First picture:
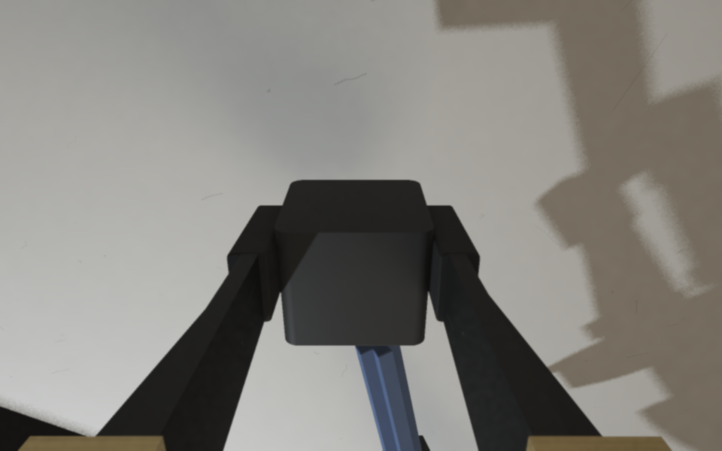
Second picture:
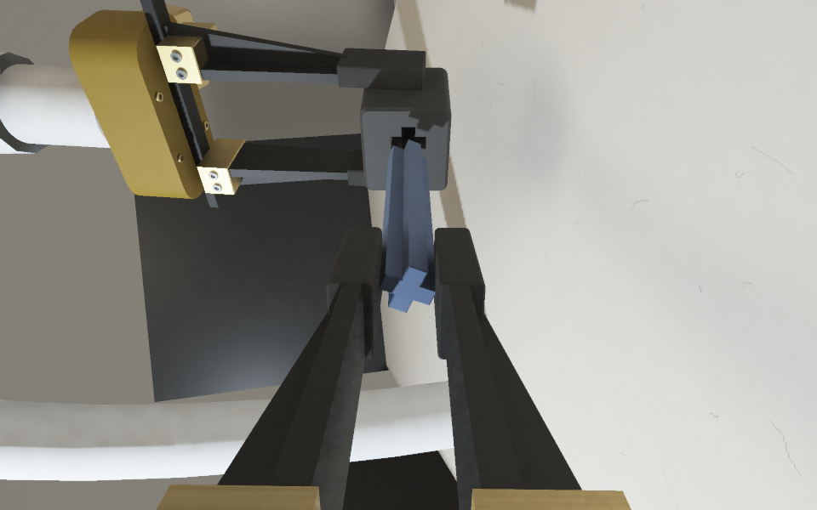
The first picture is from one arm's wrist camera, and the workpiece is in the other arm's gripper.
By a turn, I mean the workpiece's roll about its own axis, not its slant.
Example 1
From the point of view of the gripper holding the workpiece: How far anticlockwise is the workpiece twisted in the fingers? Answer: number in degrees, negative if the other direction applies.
-22
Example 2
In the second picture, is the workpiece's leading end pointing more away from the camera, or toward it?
Away
